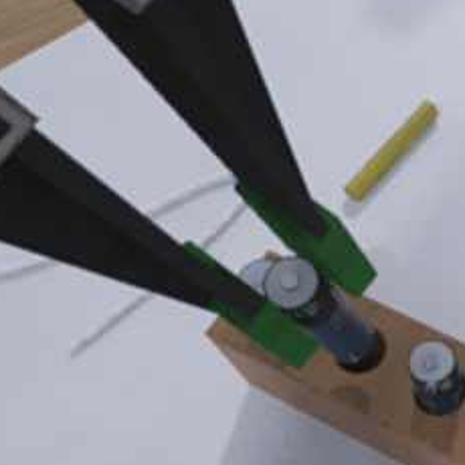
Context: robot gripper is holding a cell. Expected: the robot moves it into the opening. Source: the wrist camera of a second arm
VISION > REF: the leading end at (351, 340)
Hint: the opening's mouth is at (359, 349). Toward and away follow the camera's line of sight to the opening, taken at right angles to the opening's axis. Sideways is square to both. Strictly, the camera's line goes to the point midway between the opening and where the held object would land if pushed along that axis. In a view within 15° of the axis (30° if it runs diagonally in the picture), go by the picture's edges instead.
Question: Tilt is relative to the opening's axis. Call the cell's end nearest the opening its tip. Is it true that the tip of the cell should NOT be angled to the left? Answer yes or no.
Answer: no
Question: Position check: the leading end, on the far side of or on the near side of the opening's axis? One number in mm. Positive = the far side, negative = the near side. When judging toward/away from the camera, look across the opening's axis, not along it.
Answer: -2.6
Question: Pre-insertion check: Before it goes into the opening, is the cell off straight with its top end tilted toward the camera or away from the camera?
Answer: Its top end is tilted 8° toward the camera.
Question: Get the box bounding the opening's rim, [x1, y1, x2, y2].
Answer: [333, 326, 385, 373]
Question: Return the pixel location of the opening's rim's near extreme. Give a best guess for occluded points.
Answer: (370, 370)
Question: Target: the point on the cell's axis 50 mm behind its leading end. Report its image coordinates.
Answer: (291, 282)
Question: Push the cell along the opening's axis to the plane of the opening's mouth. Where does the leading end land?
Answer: (359, 357)
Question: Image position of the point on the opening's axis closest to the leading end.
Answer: (350, 332)
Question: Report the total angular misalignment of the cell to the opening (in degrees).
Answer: 11°
